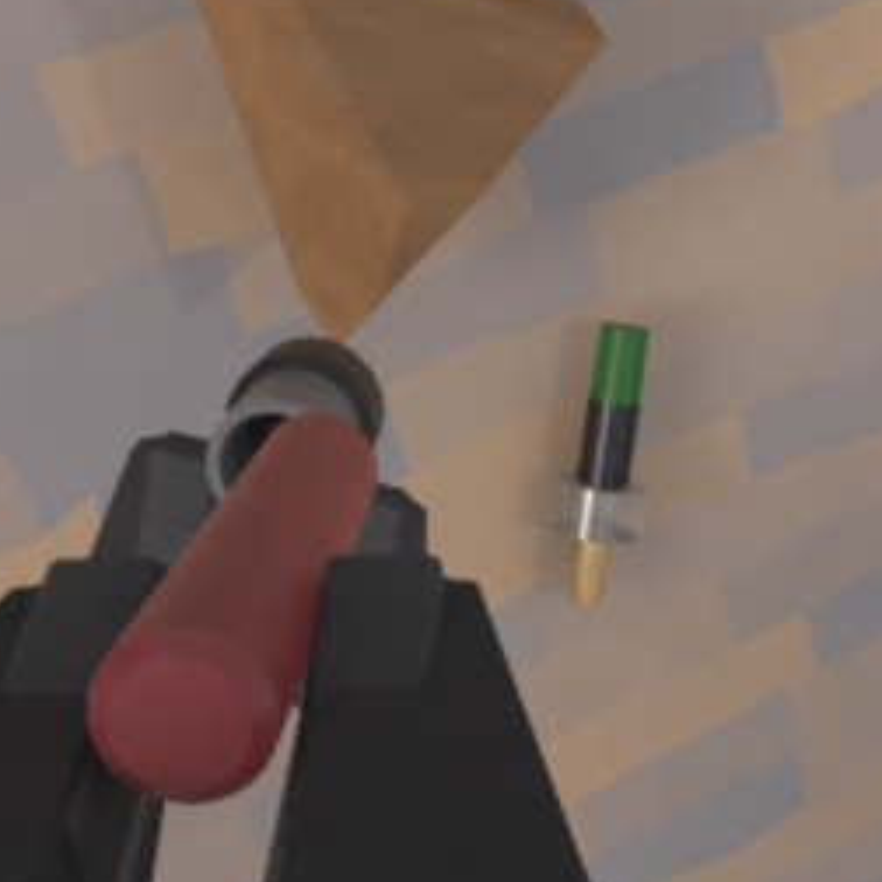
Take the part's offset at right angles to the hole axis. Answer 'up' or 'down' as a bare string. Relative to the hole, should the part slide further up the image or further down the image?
down
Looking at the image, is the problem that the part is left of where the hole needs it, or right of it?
It's right of it.
